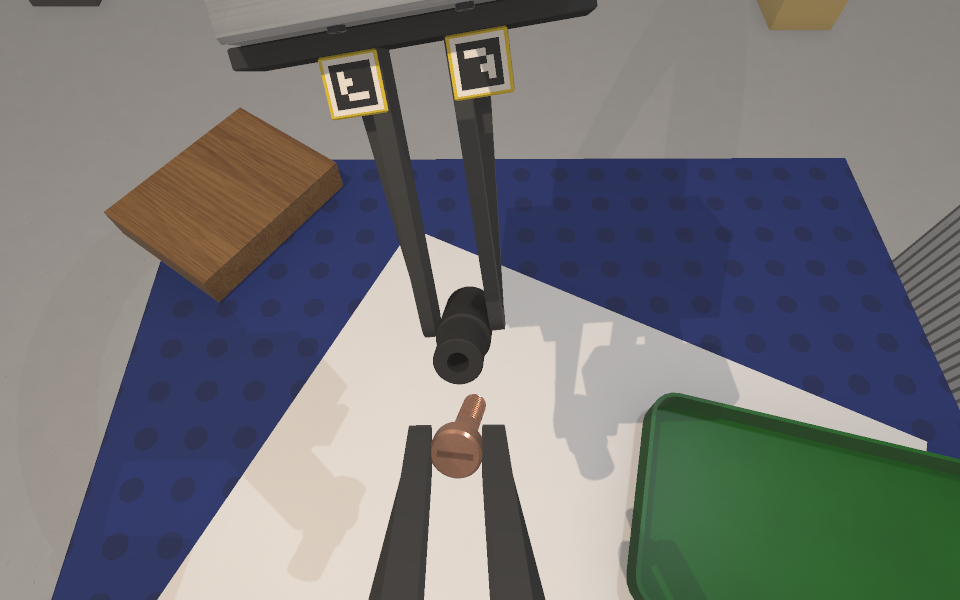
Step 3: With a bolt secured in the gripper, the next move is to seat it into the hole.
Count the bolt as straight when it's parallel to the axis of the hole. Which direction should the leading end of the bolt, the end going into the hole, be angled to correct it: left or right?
left

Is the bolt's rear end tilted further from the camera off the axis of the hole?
no

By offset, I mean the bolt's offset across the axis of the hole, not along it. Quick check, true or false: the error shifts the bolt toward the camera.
True

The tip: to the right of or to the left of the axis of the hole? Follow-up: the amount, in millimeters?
right, 6.8 mm

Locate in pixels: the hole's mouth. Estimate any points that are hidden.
(457, 362)

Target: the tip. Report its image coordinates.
(474, 404)

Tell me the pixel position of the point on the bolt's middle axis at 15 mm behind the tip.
(464, 431)

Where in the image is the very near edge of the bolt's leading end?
(477, 394)

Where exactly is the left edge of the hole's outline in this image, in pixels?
(447, 360)

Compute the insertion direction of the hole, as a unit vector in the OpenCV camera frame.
[0.07, -0.35, 0.93]

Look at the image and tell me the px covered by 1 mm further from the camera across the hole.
2.9

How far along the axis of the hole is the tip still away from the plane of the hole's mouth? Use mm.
27.8 mm

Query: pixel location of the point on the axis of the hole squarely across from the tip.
(446, 411)

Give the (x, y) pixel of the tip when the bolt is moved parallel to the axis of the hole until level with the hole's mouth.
(482, 355)
